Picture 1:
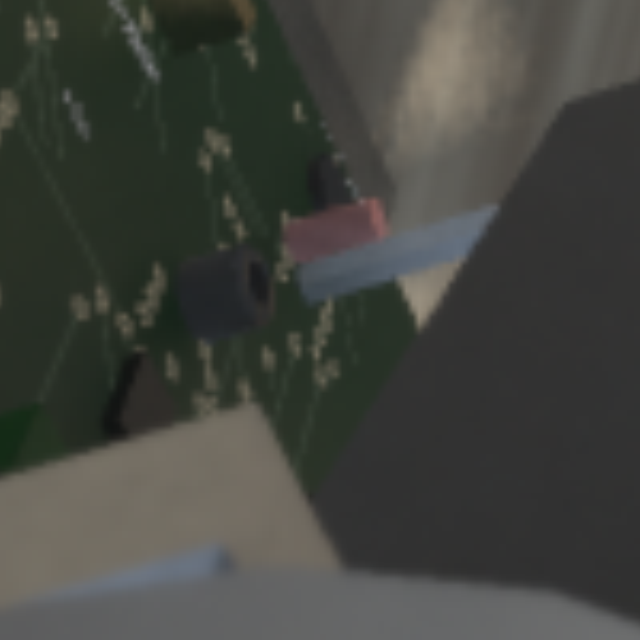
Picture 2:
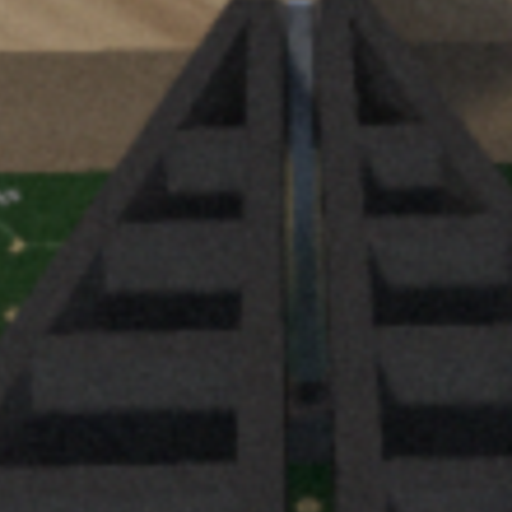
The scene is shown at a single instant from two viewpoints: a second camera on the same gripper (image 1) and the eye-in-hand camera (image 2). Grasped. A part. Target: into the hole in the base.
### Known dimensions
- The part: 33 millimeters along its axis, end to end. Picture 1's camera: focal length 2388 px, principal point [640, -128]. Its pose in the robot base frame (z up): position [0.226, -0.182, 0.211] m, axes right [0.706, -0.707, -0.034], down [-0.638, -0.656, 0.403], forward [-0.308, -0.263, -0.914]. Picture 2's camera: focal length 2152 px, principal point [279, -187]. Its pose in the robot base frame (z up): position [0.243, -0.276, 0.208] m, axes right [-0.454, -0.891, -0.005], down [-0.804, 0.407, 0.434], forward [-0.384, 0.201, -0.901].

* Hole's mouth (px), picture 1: [259, 283]
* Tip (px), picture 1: [304, 285]
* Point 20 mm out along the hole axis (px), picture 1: [534, 203]
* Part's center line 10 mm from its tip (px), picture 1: [443, 242]
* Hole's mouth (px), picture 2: [308, 391]
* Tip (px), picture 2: [307, 371]
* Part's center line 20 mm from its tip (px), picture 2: [302, 150]
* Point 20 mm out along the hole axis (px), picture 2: [302, 182]
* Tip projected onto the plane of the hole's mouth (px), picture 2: [308, 408]
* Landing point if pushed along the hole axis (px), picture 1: [254, 299]
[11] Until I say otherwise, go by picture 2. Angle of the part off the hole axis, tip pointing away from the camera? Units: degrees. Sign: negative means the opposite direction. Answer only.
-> -2
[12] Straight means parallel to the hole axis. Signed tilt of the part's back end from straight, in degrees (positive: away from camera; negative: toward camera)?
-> +2°
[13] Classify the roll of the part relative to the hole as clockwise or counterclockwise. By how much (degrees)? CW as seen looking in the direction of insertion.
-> Unclear from this view: probably between 16 degrees clockwise and 25 degrees counterclockwise. I'd look again from closer, or from another side.
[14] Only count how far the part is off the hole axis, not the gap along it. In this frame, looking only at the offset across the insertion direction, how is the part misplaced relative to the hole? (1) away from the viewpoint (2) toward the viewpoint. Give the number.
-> 2
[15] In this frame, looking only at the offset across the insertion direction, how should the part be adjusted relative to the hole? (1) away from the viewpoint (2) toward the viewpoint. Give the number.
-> 1
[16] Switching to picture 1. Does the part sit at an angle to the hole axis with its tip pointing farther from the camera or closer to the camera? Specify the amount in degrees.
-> 2 degrees closer
